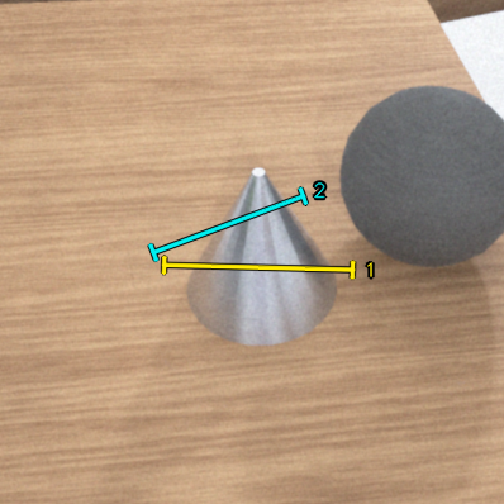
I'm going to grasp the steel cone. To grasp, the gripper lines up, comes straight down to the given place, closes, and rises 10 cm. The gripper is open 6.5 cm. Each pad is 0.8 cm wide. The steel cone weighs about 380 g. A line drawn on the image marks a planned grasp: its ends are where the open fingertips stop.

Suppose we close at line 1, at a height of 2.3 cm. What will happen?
It slips out of the fingers as they lift.
